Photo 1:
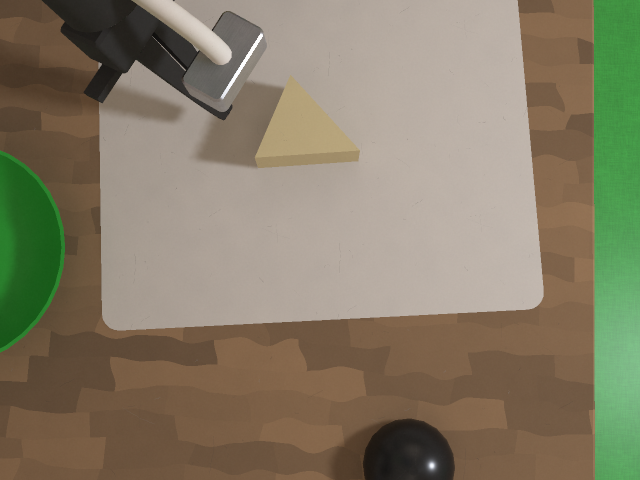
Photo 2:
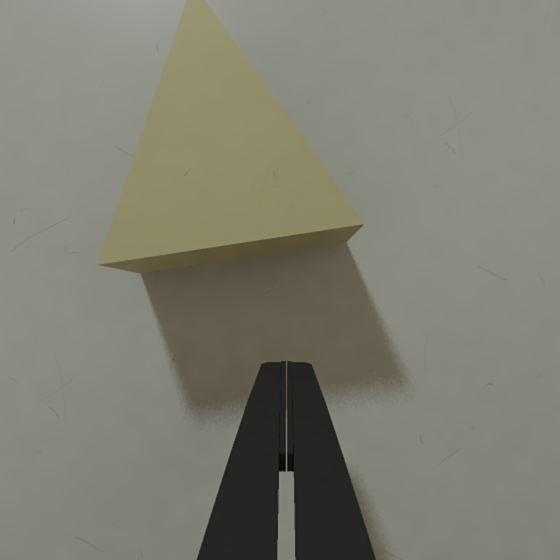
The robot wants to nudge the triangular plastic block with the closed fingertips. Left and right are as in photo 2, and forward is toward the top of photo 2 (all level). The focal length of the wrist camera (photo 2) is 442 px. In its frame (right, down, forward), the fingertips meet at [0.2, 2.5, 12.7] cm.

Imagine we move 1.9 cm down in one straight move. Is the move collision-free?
Yes

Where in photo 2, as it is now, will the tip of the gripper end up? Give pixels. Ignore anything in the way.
[286, 360]

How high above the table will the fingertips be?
0.9 cm
